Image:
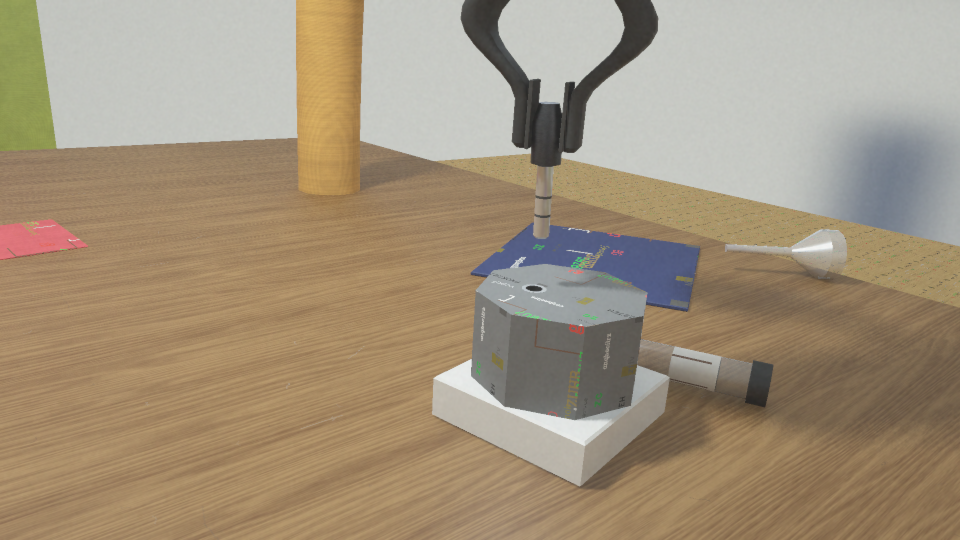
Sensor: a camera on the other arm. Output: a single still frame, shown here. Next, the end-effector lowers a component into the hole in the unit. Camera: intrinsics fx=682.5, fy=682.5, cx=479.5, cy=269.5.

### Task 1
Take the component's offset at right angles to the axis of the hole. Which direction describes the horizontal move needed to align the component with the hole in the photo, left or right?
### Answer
Left

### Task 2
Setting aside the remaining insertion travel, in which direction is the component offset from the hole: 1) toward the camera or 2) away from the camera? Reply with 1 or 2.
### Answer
2

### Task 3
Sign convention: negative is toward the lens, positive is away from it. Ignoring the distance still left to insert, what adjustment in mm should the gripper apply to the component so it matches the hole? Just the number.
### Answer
-5
